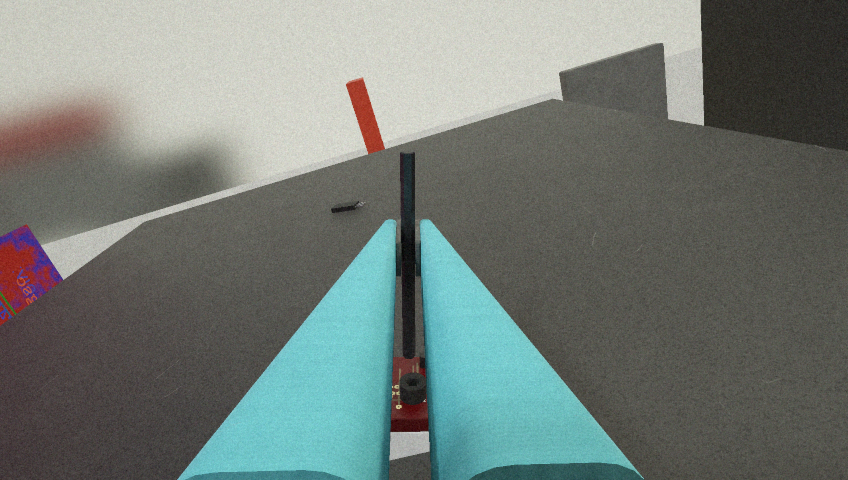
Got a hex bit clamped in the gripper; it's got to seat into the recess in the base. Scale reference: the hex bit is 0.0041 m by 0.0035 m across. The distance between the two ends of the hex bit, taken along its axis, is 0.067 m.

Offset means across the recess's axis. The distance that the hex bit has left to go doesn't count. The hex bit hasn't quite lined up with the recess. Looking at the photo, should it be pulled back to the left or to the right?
It should be pulled back to the right.
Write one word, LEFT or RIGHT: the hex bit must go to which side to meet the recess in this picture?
RIGHT
